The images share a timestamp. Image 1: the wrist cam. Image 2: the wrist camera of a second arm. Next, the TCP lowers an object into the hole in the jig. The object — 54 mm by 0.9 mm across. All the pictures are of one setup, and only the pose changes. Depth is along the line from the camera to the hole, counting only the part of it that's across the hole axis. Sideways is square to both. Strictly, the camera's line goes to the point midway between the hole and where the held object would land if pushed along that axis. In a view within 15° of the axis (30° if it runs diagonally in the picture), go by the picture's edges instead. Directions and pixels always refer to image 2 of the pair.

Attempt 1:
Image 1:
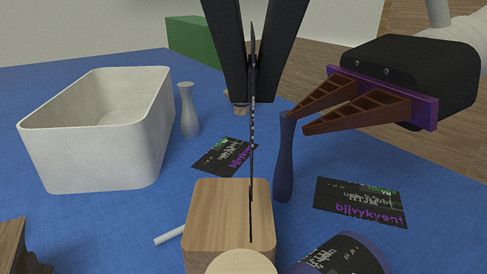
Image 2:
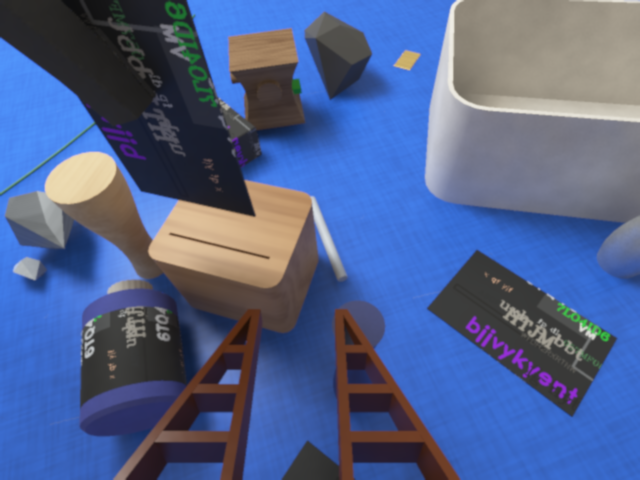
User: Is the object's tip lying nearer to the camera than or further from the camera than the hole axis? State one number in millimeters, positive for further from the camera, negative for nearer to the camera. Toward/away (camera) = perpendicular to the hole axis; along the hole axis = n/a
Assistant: 0

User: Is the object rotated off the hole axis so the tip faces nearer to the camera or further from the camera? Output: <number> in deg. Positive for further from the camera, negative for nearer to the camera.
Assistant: 0.0

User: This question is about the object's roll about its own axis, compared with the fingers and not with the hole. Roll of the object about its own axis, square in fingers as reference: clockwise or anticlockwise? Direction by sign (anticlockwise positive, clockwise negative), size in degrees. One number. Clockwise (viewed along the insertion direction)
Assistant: 0.0

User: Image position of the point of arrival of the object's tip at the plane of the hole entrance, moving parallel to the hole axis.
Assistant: [218, 245]

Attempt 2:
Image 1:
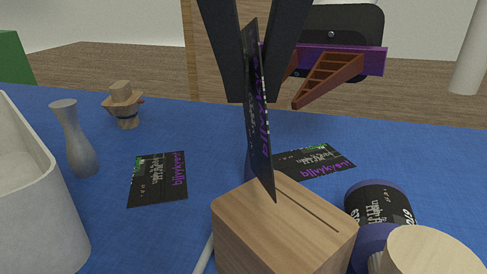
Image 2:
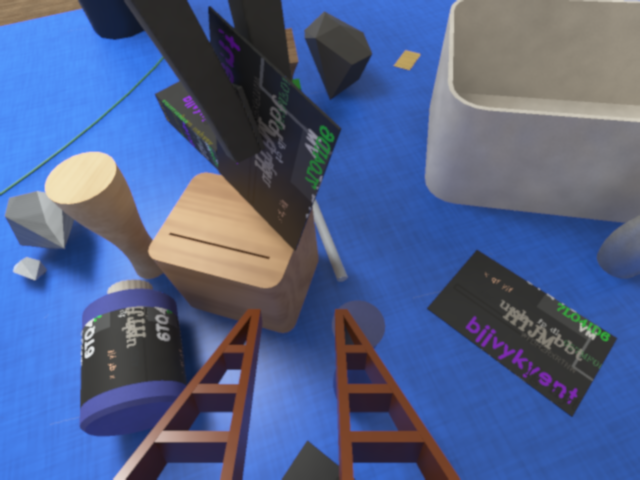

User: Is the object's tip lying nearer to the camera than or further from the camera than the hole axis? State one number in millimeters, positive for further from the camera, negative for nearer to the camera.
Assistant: 1

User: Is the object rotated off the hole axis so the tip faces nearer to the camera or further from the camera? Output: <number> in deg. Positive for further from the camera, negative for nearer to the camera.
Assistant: 14.5

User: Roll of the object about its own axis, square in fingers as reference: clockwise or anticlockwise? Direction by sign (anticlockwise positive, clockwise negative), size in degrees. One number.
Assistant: 11.7

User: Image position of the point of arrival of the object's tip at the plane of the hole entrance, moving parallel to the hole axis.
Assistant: [261, 227]

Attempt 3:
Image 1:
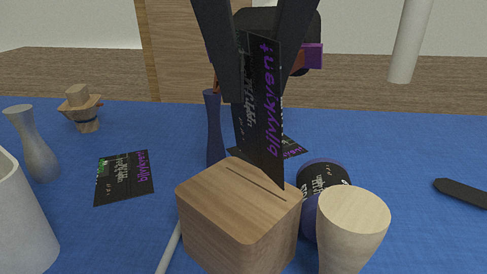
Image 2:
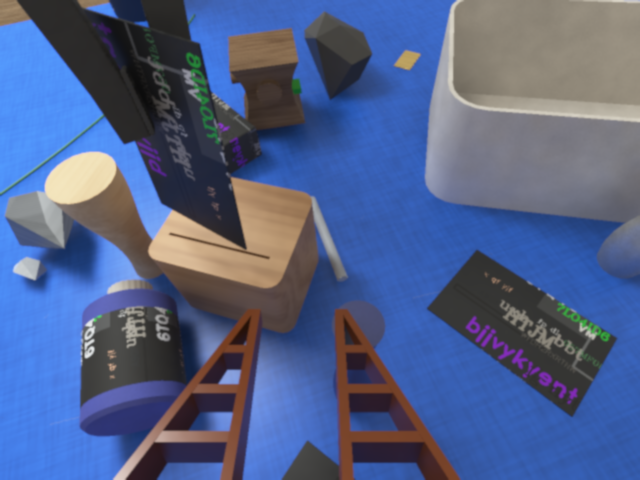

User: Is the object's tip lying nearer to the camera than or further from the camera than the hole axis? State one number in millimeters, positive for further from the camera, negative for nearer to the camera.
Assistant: 3

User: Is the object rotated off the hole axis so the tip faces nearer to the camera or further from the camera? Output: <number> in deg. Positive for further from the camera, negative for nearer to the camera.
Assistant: -6.1

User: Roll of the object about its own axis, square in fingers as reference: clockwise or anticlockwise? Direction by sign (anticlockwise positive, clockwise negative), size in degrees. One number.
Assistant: 31.9

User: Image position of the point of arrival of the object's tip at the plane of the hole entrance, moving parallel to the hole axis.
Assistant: [211, 243]
